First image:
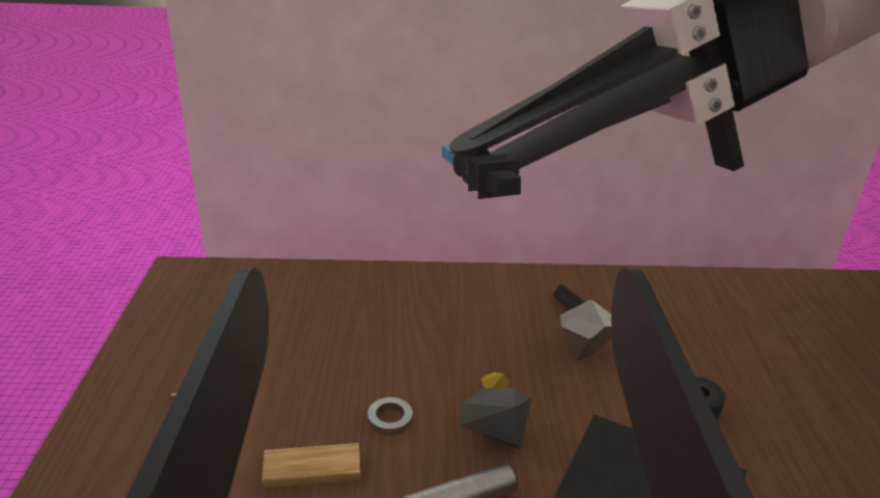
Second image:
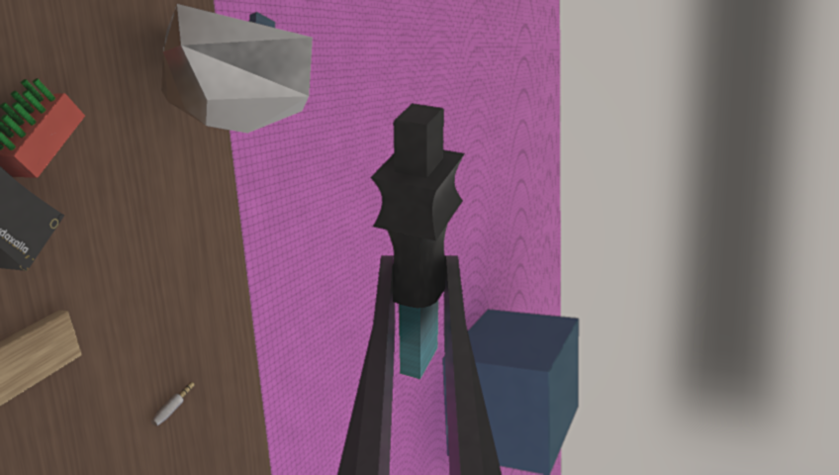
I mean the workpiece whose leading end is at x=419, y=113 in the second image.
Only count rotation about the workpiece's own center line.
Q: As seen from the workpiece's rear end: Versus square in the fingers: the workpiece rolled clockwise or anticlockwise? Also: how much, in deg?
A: 22 deg anticlockwise

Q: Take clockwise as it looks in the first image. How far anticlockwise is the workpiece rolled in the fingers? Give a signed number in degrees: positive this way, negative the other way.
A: -22

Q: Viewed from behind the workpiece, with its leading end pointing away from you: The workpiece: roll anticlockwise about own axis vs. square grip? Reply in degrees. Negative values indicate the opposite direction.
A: +22

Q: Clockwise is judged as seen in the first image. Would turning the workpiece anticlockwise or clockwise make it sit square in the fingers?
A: anticlockwise
